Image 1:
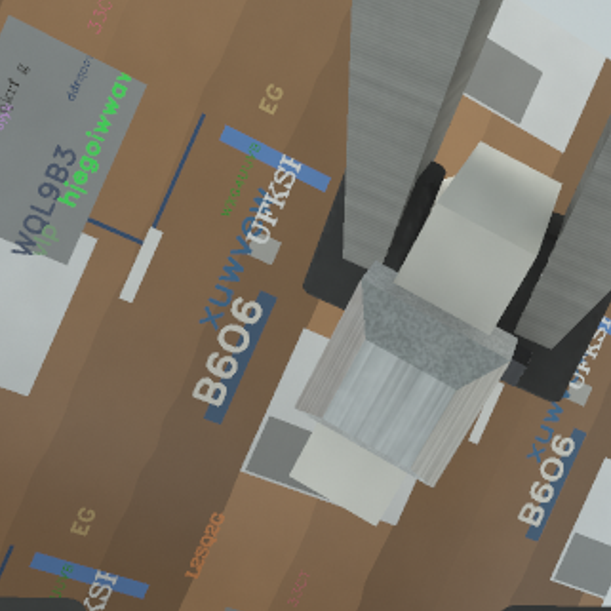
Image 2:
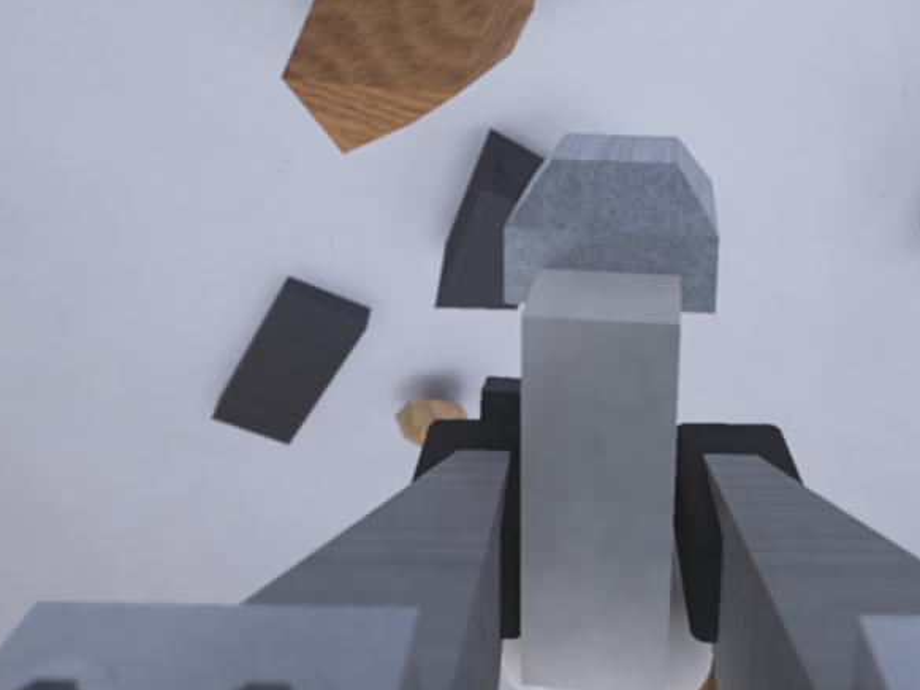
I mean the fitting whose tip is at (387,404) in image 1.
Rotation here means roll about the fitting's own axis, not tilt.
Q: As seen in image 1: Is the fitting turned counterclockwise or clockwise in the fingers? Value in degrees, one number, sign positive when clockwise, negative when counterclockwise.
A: 6

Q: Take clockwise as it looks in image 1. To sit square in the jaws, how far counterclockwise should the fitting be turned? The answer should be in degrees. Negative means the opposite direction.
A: 6

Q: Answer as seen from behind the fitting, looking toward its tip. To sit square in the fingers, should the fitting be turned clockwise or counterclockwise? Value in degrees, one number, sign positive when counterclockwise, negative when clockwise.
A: -6
